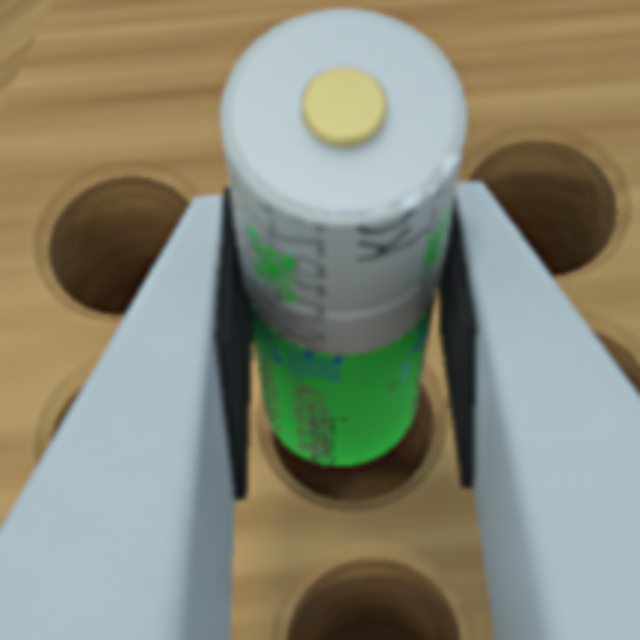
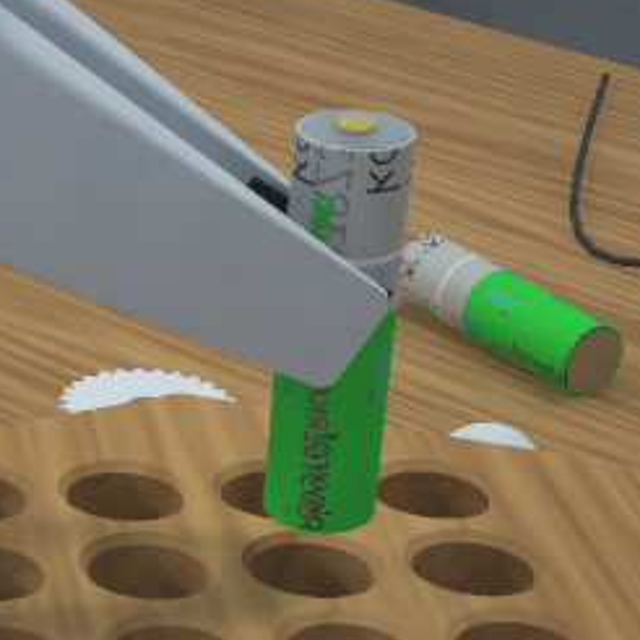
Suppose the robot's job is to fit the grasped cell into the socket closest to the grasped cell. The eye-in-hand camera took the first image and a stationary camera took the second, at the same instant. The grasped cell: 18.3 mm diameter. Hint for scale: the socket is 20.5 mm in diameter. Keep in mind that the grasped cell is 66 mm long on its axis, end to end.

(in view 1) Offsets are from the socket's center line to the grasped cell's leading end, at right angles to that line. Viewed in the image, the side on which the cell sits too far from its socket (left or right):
Left
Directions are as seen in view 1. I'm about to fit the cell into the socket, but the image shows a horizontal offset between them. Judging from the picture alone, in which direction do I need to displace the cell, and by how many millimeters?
Right, 1.2 mm.
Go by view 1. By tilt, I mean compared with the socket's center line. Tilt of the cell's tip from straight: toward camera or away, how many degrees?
Away, 1.6°
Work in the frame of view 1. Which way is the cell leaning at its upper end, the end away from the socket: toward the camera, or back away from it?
Toward the camera
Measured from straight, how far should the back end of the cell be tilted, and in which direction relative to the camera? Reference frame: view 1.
1.6°, away from the camera
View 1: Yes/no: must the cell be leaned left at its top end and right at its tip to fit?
yes
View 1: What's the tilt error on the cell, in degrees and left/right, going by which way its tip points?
1.5° left
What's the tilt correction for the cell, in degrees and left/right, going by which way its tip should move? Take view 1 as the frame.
1.5° right
